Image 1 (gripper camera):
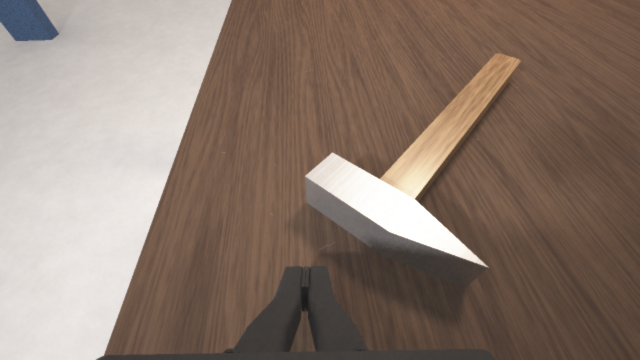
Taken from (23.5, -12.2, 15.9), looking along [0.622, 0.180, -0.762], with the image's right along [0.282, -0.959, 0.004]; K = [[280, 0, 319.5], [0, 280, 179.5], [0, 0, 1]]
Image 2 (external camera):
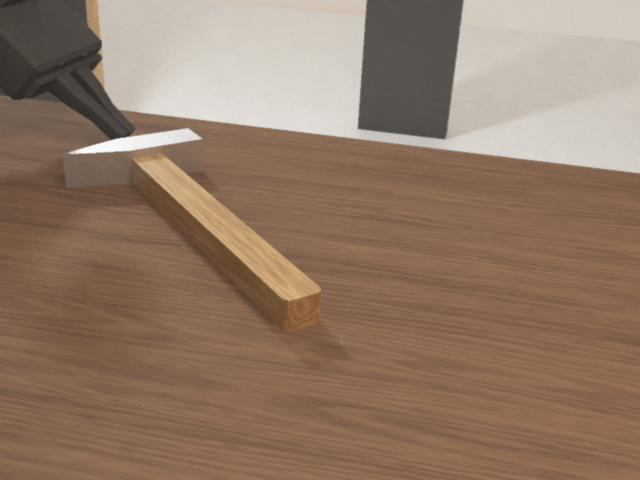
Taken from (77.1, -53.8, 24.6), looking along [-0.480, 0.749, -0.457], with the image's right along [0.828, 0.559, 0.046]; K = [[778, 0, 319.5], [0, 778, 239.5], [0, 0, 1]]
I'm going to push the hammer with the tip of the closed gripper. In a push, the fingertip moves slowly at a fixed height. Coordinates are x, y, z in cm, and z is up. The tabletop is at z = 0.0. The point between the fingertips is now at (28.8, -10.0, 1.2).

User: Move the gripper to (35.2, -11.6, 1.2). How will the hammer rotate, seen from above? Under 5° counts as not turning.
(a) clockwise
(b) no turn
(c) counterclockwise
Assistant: a

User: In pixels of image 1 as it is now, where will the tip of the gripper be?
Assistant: (360, 191)

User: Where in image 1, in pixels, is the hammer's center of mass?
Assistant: (387, 196)
